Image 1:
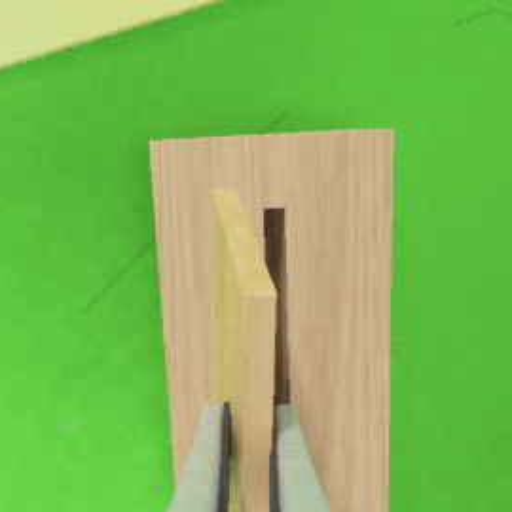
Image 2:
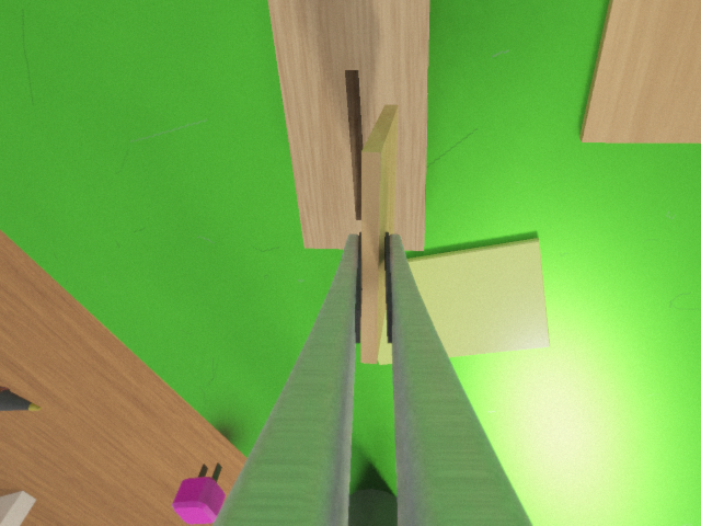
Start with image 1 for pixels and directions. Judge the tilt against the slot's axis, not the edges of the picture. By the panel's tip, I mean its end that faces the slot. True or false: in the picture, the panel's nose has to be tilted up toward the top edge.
False
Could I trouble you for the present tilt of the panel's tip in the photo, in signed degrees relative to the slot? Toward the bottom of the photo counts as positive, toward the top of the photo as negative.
-10°
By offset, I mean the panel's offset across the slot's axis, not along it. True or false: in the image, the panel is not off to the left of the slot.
False
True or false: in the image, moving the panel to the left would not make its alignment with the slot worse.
False
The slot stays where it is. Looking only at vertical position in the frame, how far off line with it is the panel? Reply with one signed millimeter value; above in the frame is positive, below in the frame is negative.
+6.2 mm
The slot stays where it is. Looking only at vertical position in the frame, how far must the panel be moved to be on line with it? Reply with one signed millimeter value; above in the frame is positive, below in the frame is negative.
-6.2 mm
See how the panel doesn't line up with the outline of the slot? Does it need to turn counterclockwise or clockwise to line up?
counterclockwise
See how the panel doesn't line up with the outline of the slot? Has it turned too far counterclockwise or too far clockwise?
clockwise
